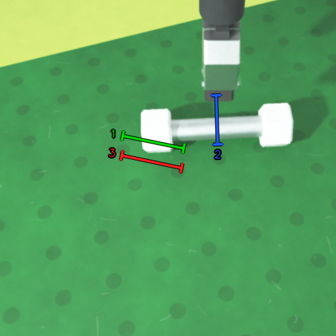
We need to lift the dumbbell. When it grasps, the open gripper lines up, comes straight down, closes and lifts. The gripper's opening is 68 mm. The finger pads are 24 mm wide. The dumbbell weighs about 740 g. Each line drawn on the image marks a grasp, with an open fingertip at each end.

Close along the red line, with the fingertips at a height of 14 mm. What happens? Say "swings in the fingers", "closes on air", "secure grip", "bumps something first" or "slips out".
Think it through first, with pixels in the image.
Open fingertips: [121, 155] and [181, 168]
Way in: clear.
The fingers overlap it by 16 mm from their tips.
They meet a corner or a slope.
That's too steep for friction to hold.
Answer: slips out
